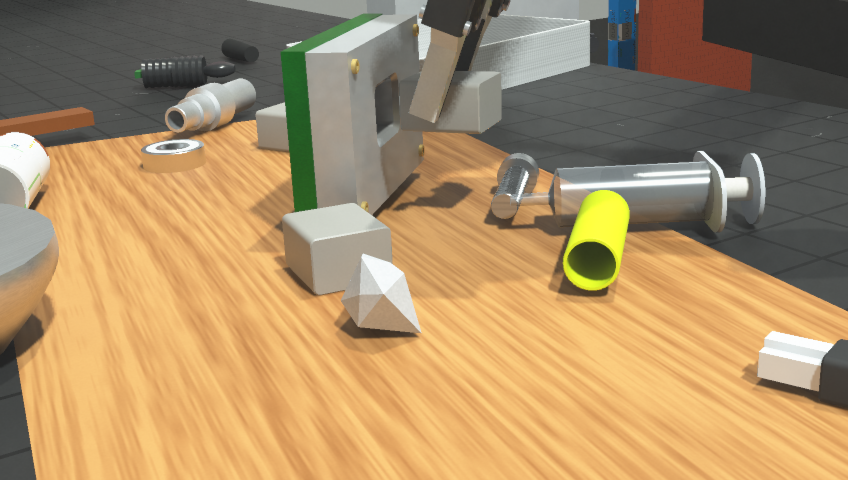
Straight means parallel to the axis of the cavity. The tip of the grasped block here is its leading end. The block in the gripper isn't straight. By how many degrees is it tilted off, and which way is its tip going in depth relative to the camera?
6.9°, tip away from the camera
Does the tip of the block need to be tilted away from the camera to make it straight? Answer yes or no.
no
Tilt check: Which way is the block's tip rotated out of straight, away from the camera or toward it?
The tip is rotated 6.9° away from the camera.
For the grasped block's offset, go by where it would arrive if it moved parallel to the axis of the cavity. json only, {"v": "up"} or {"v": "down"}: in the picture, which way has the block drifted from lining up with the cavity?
{"v": "up"}
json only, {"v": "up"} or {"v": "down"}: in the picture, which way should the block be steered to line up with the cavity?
{"v": "down"}
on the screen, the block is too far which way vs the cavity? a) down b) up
b
